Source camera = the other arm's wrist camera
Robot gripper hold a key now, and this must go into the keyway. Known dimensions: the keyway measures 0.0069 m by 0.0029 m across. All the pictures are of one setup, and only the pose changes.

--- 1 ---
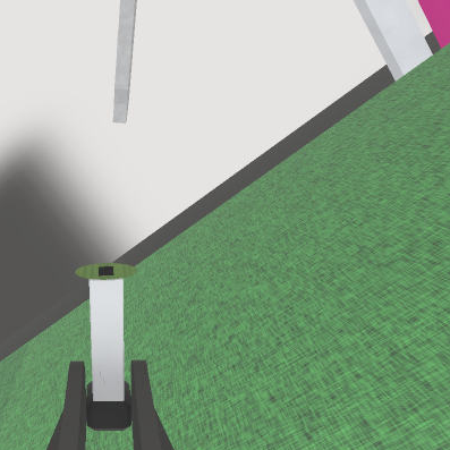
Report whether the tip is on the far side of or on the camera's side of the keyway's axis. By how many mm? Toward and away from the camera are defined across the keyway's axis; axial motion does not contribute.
camera's side, 5.7 mm
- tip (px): [119, 122]
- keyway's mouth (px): [105, 271]
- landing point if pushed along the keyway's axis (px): [121, 278]

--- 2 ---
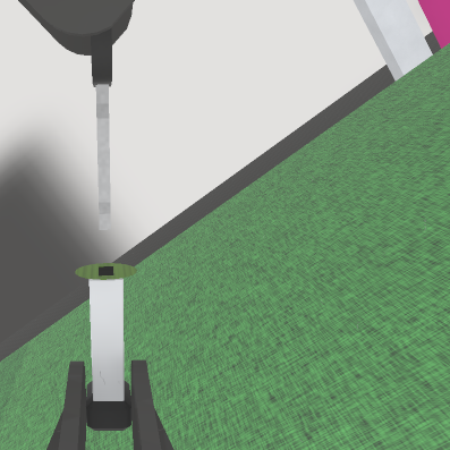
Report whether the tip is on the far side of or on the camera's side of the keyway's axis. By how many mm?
0.0 mm
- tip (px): [105, 228]
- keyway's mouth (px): [105, 271]
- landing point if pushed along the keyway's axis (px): [105, 271]
